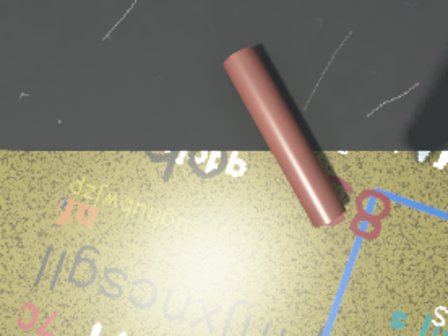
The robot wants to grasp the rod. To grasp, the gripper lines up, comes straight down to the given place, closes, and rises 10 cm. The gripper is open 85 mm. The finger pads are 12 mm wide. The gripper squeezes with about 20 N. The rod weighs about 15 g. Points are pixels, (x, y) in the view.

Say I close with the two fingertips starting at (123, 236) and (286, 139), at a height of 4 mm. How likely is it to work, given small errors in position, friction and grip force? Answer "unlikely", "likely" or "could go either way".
unlikely
